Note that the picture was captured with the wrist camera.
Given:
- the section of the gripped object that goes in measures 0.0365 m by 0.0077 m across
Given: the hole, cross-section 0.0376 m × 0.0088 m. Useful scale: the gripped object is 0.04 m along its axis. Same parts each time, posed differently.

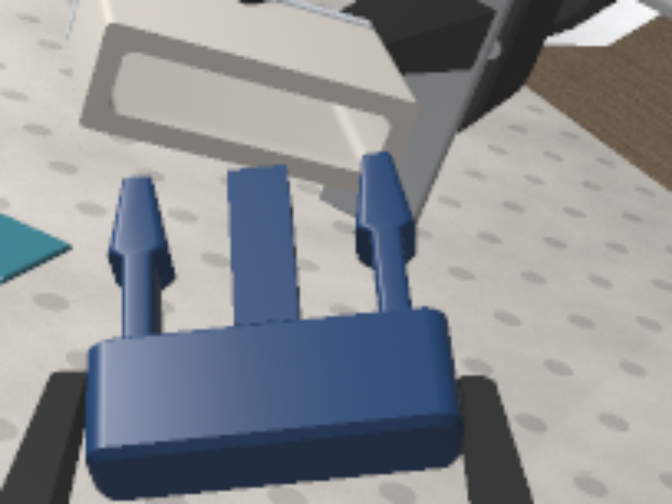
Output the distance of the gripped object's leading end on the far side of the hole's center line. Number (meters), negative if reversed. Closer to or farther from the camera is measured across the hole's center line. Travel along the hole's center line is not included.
0.0004

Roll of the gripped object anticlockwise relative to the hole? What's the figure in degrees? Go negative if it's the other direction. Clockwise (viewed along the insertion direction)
27

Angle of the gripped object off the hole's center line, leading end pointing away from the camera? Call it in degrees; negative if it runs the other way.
-17

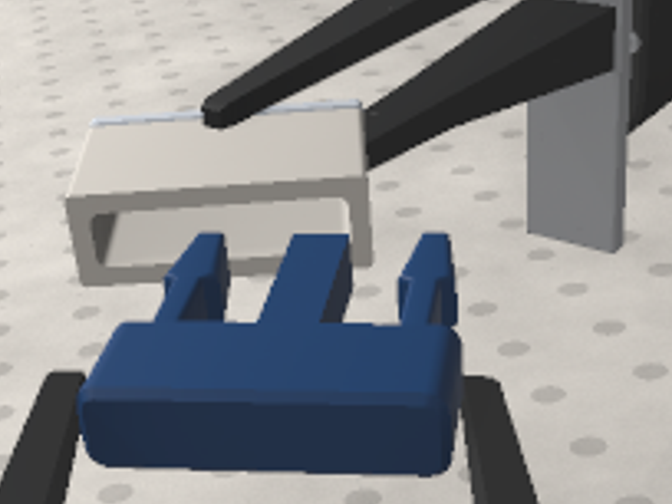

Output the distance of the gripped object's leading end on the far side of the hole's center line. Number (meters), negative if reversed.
-0.0093

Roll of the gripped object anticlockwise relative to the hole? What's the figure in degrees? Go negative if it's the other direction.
0

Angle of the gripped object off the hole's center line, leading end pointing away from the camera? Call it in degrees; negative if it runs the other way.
-1

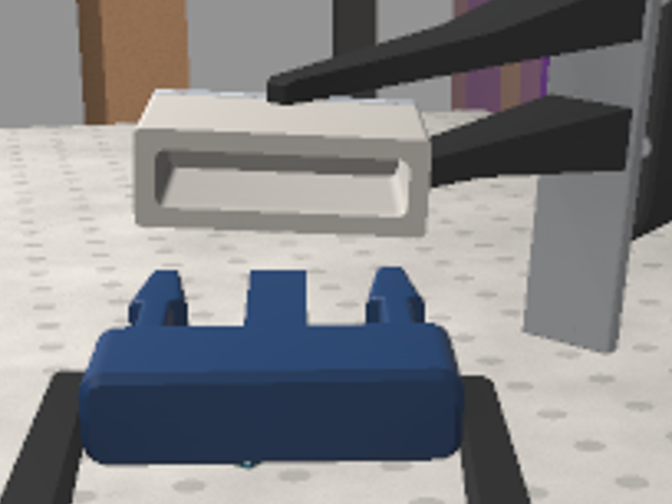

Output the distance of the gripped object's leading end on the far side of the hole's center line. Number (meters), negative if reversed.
0.0075

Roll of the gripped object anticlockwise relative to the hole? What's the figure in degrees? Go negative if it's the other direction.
3

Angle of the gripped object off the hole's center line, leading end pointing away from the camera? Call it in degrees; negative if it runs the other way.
0

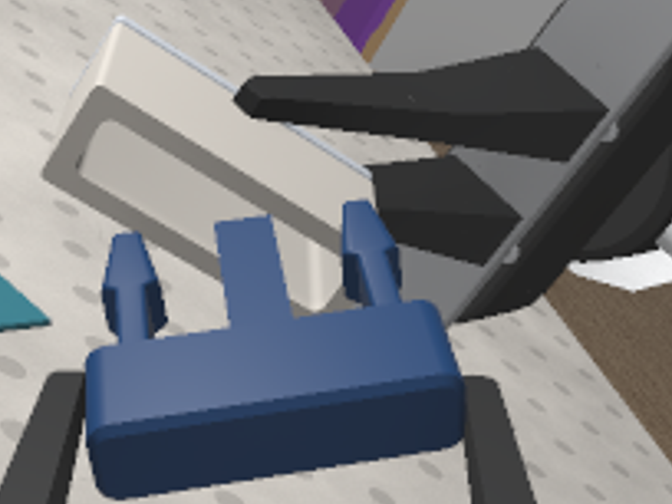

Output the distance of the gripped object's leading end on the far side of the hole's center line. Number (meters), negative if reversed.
0.0012

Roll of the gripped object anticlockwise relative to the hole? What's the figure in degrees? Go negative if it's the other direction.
39

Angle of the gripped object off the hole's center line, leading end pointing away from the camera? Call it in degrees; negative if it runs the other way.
-6
